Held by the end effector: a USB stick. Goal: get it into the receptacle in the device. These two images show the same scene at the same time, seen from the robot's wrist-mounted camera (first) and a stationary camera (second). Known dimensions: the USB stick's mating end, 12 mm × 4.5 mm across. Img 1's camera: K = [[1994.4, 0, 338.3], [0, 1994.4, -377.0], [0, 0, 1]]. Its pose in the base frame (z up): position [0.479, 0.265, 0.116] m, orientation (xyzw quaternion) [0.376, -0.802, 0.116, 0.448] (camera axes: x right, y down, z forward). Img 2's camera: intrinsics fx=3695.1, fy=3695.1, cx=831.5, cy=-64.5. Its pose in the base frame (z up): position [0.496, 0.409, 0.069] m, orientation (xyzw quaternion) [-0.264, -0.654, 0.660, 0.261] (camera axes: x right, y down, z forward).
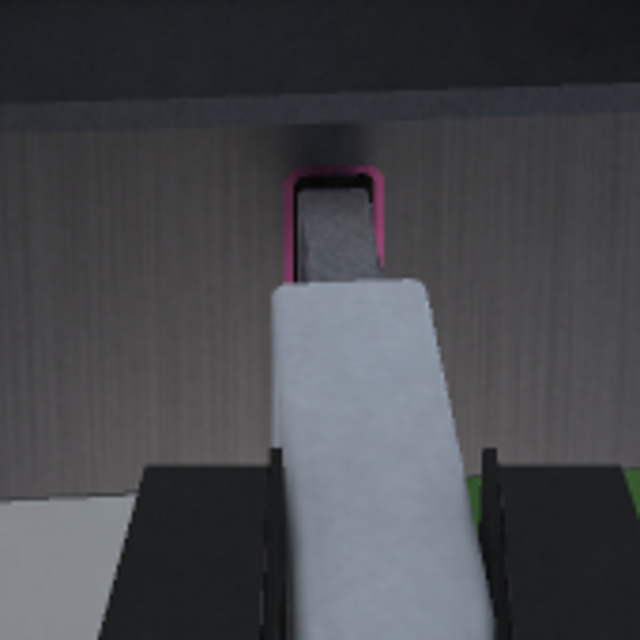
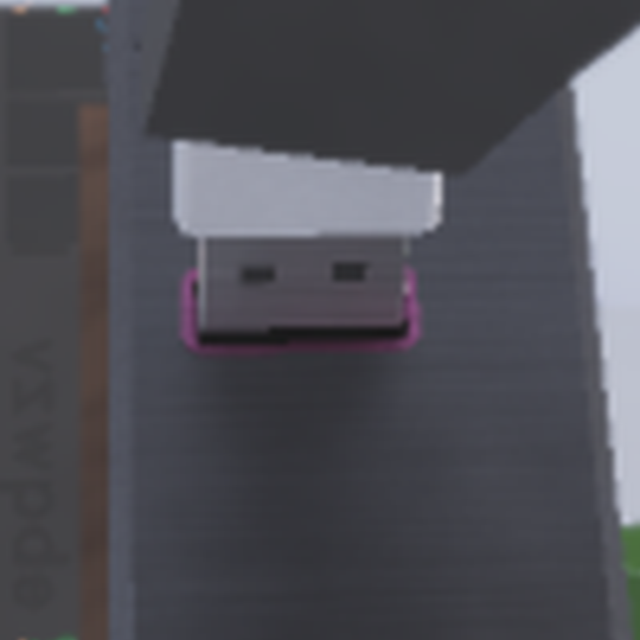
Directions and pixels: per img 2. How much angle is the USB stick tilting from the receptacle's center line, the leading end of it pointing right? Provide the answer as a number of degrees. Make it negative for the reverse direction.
0
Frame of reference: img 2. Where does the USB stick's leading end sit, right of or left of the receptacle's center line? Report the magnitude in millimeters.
Left, 0.1 mm
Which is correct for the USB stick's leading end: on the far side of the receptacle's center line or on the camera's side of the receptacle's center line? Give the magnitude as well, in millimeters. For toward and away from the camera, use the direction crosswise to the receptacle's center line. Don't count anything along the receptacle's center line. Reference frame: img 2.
Camera's side, 0.2 mm
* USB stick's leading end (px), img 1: (332, 270)
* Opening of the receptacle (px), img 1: (333, 261)
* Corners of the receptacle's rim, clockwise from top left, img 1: (294, 176), (374, 173), (372, 345), (294, 348)
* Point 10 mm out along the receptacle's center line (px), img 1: (346, 354)
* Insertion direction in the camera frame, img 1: [-0.08, -0.25, 0.97]
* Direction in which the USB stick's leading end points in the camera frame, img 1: [-0.08, -0.25, 0.96]
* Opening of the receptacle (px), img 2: (301, 308)
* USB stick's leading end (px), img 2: (299, 298)
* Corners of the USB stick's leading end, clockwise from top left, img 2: (196, 270), (398, 266), (401, 327), (197, 332)
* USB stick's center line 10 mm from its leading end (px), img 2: (305, 197)
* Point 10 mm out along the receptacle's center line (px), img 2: (306, 208)
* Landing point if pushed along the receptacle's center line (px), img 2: (298, 311)
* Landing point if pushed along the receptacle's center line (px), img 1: (330, 259)
